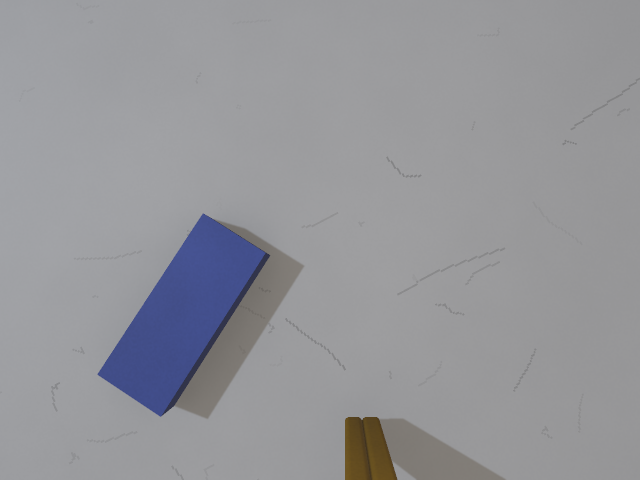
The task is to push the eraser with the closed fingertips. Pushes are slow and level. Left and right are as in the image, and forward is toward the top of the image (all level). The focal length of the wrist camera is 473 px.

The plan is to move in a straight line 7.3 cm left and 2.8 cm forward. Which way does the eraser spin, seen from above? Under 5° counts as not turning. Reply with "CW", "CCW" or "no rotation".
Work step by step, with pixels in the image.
The push goes from [361, 427] to [116, 330].
In the image, it goes mostly left.
The center of mass is at [188, 311].
The push's line passes below the center of mass.
Pushing left, below the center of mass, turns it clockwise.
Answer: CW
